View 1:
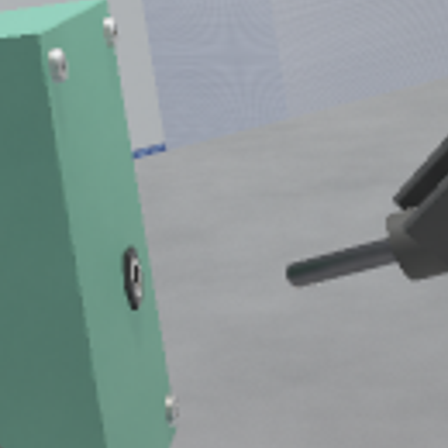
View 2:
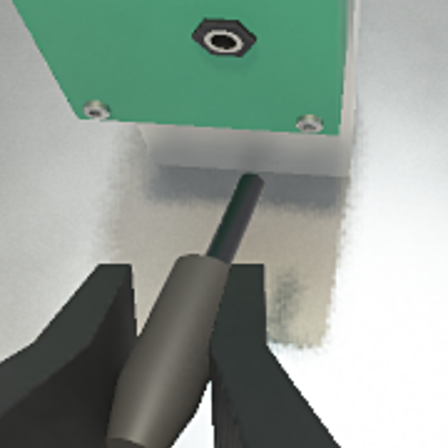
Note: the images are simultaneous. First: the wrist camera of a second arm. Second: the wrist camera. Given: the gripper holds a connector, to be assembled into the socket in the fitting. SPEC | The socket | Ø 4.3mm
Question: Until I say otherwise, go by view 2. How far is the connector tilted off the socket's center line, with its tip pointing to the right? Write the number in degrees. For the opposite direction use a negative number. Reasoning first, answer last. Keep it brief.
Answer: Tip at (253, 179)
30 mm back along its center line: (175, 356)
If it were straight, that would be at (225, 385)
The difference has a component of 54.1 px to the left
At about 7.83 px/mm, that's 54.1 / 7.83 = 6.9 mm
Its tail end leans asin(6.9 / 30) = 13° that way, so its tip points to the right
So: 13
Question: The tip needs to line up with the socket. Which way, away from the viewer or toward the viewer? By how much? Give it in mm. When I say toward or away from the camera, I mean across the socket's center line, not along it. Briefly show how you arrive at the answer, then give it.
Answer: View 2: tip at (253, 179), socket at (223, 41)
View 1: tip at (289, 277), socket at (137, 277)
Let g be the gap along the axis, d the offset away from view 2's camera, and s the offset to the right in view 2
s ≈ 7.9 mm
In view 2 it looks 19.5 mm out along the axis: 0.84 g + 0.55 d - 0.02 s = 19.5
In view 1 it looks 1.2 mm across the axis (down is positive): 1.0 d - 0.08 s = 1.2
Solving: g = 22.2 mm, d = 1.8 mm
So: toward, 1.8 mm
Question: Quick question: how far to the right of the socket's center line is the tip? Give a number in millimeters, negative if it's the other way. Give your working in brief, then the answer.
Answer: Tip at (253, 179), socket at (223, 41)
Gap along the axis ≈ 22.3 mm
Pushed straight in, it lands at (271, 56)
Its miss has a component of 49.3 px to the right
Scale that way ≈ 6.21 px/mm
Offset = 49.3 / 6.21 = 7.9 mm
So: 7.9
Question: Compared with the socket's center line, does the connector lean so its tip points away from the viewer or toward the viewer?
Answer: away
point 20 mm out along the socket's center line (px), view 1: (267, 270)
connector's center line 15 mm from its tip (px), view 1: (382, 252)
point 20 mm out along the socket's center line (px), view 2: (203, 152)
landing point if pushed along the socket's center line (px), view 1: (147, 284)
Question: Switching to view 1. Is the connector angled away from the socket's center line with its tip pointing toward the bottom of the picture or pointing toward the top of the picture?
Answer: down
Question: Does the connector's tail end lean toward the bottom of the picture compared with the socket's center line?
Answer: no
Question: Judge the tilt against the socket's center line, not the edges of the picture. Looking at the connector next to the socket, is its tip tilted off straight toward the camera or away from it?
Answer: Its tip is tilted off away from the camera.
